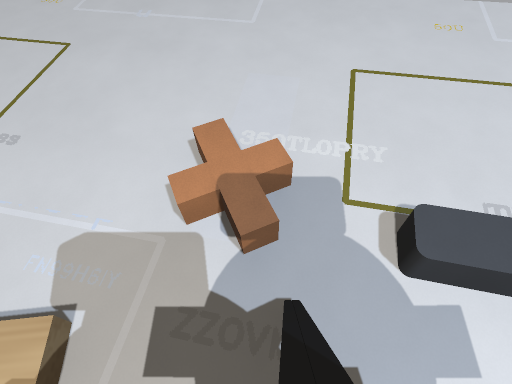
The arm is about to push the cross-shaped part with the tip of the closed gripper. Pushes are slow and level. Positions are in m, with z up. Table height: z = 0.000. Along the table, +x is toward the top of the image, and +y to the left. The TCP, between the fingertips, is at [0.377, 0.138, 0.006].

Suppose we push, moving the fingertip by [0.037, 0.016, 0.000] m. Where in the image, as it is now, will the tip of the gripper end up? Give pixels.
[253, 227]

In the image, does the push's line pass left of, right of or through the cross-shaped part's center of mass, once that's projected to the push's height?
Through it

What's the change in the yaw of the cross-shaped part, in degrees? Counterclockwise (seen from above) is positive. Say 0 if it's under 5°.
0

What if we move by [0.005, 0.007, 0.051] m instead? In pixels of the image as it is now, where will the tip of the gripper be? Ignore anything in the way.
[278, 243]

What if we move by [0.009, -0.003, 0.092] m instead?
[330, 131]

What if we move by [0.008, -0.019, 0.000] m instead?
[335, 284]

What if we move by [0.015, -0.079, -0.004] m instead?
[465, 271]
